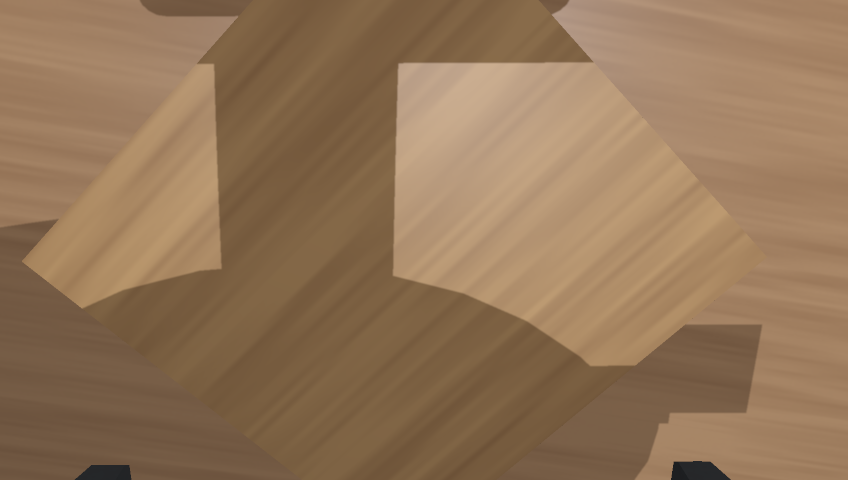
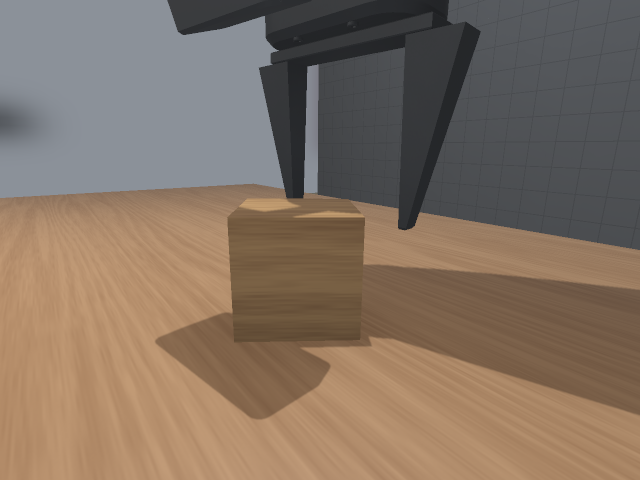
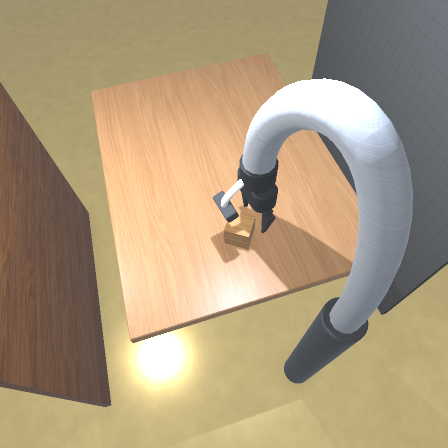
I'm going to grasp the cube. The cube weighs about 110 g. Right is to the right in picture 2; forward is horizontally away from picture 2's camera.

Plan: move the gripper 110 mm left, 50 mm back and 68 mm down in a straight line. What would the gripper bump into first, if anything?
The cube
